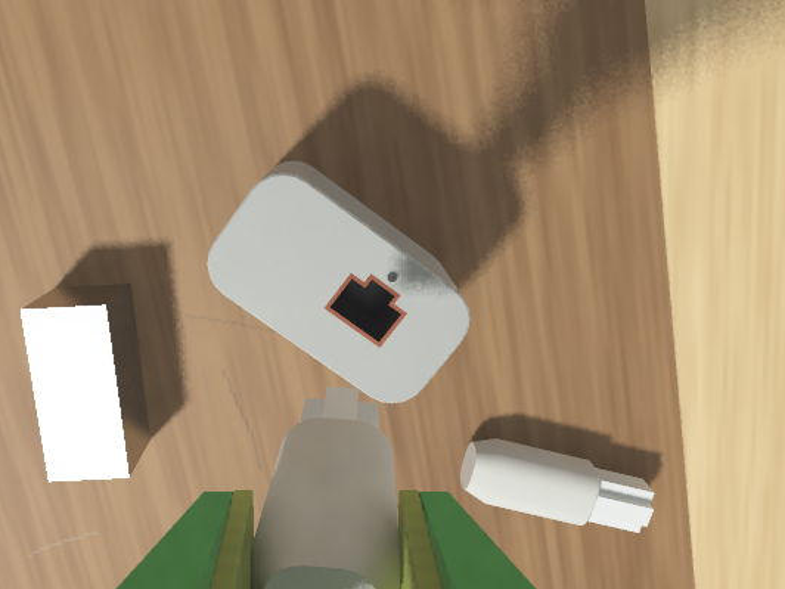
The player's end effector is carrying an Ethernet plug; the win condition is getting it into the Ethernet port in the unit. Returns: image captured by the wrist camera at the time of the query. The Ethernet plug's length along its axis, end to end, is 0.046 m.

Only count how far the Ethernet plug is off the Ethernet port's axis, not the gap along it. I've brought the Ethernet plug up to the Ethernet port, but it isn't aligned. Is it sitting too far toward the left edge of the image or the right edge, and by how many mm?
The left edge, 5.8 mm
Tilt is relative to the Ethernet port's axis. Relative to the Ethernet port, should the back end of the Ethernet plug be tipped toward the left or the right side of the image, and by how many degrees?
Toward the right side, 3 degrees
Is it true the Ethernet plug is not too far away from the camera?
No
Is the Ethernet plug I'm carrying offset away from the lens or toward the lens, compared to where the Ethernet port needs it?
It's offset away from the lens.
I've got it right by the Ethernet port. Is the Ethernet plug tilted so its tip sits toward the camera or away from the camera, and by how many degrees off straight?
Tip away from the camera, 3°
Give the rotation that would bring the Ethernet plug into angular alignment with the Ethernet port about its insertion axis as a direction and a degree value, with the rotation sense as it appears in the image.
clockwise 33 deg
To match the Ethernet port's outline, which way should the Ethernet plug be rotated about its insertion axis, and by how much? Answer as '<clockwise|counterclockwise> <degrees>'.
clockwise 33
